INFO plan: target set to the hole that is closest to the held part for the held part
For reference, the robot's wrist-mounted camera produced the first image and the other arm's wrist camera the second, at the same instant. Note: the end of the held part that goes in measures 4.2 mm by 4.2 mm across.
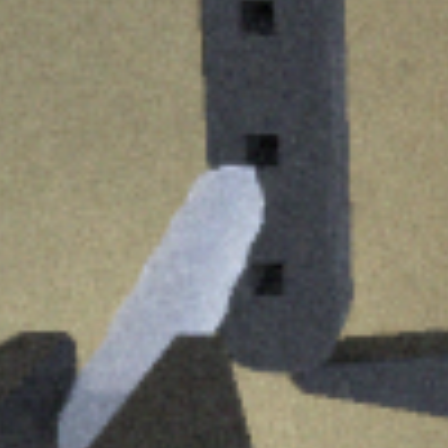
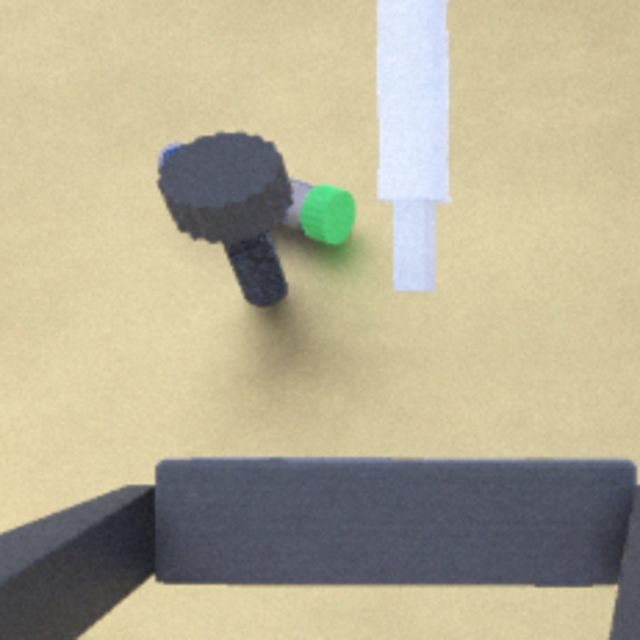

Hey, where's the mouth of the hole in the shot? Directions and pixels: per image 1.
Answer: [262, 150]
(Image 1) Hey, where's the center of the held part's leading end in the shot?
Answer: [238, 182]
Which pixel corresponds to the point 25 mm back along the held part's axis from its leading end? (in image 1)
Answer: [210, 237]
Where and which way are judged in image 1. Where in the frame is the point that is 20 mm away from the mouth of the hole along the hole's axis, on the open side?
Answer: [232, 188]
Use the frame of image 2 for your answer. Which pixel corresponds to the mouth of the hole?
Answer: [406, 459]
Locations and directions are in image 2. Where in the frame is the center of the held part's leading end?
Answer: [414, 291]
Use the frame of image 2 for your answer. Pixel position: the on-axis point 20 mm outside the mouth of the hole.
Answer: [406, 312]
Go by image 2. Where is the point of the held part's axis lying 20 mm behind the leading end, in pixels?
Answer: [413, 140]
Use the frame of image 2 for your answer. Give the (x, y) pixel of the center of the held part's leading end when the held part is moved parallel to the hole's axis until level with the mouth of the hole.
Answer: [414, 459]
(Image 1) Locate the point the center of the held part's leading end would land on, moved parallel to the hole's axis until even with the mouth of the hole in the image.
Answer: [271, 140]
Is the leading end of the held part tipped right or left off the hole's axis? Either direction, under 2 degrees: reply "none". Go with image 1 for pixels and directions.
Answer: Left
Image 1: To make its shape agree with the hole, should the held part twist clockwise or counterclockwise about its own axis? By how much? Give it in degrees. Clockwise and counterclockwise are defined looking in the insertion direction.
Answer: Unclear from this view: somewhere between 3 degrees clockwise and 31 degrees counterclockwise. A closer look or another angle would help.
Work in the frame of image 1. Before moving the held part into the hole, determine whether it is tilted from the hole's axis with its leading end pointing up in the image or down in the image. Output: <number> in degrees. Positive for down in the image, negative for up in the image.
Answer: 1
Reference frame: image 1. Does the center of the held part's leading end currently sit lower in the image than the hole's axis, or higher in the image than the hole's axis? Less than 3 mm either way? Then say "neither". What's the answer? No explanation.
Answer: neither
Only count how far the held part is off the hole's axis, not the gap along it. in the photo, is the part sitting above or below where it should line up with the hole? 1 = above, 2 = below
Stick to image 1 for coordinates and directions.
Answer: 1
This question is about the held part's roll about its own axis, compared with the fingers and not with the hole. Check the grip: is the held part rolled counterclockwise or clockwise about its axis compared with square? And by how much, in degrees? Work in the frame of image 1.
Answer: Unclear from this view: somewhere between 15 degrees clockwise and 19 degrees counterclockwise. A closer look or another angle would help.
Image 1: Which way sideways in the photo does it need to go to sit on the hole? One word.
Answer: left
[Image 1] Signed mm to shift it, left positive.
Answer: 1 mm
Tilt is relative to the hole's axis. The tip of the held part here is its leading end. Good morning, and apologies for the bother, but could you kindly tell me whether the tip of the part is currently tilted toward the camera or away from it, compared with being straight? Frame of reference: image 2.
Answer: Away
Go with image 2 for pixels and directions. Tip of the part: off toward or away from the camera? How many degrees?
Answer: Away, 4°
